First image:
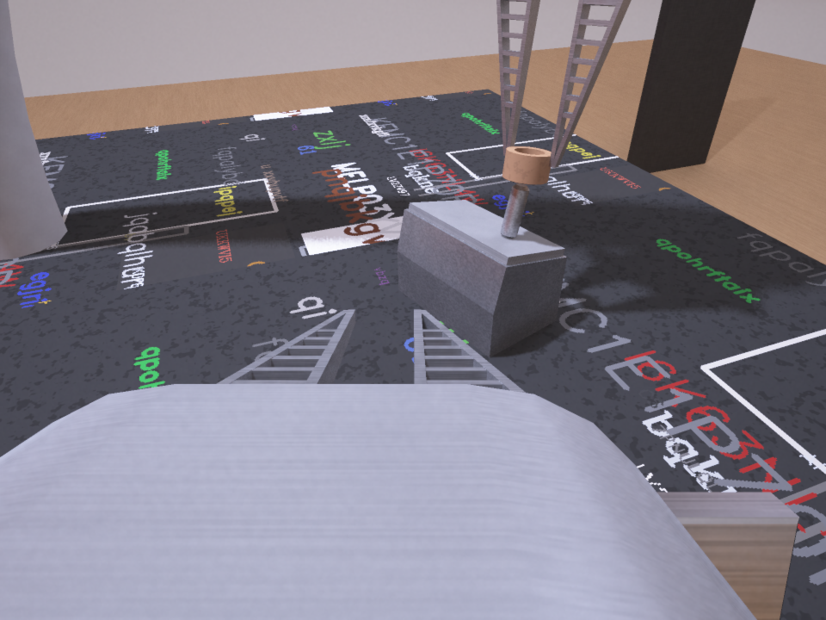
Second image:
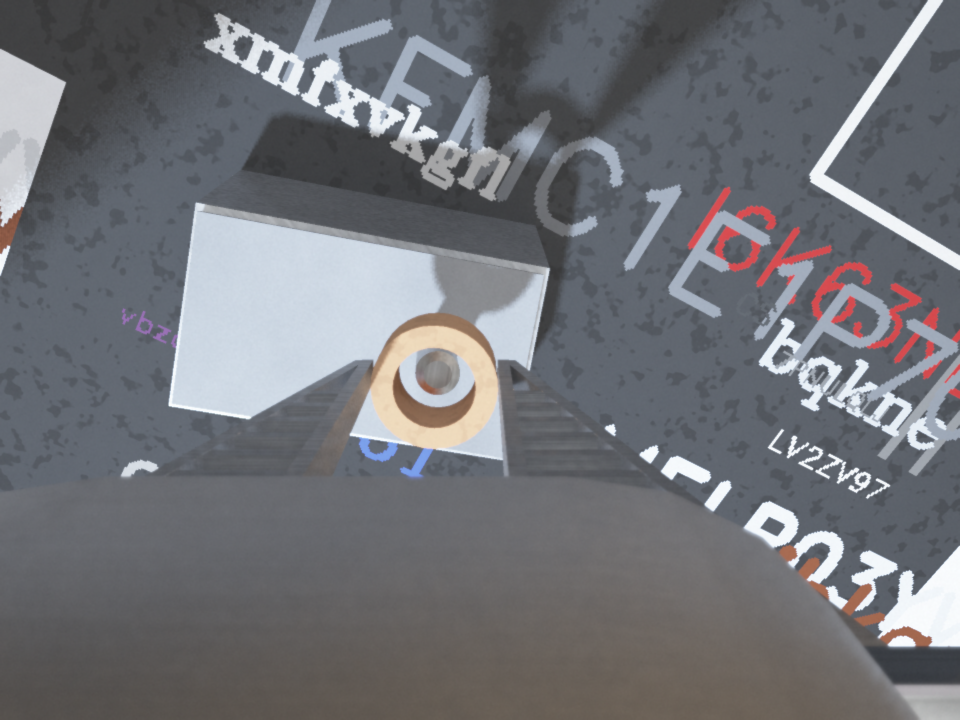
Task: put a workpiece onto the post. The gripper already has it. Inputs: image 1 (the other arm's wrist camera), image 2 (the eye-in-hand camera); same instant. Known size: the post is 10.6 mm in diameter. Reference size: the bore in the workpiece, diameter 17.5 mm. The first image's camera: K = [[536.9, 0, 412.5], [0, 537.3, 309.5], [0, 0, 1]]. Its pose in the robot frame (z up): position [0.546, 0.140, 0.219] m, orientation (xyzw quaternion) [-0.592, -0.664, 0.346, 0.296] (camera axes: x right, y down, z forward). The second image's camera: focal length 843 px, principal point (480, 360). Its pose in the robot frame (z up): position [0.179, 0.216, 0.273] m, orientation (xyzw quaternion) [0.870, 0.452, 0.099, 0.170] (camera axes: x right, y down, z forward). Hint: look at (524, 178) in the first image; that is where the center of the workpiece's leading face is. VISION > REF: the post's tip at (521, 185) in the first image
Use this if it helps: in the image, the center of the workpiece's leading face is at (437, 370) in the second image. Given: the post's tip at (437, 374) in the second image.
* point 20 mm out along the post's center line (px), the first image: (530, 150)
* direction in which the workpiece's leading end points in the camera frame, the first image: [-0.08, 0.88, 0.47]
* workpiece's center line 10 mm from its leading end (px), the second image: (435, 381)
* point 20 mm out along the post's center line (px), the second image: (439, 391)
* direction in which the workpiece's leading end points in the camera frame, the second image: [0.00, -0.23, 0.97]
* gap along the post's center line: 4 mm
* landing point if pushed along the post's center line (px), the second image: (437, 367)
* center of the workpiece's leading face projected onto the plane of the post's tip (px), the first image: (523, 184)

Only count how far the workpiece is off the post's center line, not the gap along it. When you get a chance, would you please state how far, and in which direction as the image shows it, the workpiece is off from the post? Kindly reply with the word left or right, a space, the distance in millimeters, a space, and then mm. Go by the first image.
right 1 mm

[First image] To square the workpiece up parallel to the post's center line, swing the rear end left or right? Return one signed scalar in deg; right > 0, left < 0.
5

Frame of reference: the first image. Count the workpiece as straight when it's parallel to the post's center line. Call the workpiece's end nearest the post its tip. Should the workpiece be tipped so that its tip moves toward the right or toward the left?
Its tip should move toward the left.

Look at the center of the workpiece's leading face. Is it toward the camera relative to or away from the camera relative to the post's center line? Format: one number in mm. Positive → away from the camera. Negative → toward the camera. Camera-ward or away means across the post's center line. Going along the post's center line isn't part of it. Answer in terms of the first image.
2

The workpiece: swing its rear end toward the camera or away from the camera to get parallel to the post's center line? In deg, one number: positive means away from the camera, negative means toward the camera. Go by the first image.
2

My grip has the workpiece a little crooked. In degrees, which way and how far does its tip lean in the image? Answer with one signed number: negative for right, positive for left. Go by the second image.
-4°

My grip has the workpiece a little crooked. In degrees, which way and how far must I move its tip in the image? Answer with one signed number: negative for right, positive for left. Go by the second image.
4°
